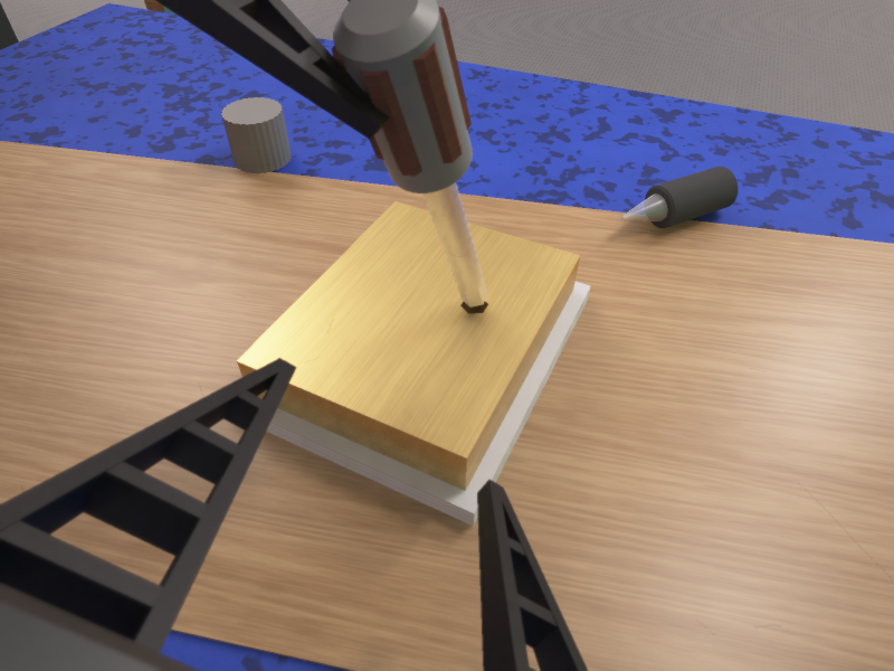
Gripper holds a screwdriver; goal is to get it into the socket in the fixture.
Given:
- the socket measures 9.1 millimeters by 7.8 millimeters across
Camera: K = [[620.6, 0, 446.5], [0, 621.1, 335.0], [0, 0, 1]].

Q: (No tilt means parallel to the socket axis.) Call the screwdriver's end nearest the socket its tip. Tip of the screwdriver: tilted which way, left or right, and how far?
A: 11° to the right

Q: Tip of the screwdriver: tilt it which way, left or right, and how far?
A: 11° to the left

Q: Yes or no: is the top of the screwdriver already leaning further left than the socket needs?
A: yes

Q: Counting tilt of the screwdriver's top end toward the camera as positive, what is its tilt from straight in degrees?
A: 18°

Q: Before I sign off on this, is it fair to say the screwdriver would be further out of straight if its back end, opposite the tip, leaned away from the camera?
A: No

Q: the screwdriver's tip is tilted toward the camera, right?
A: no
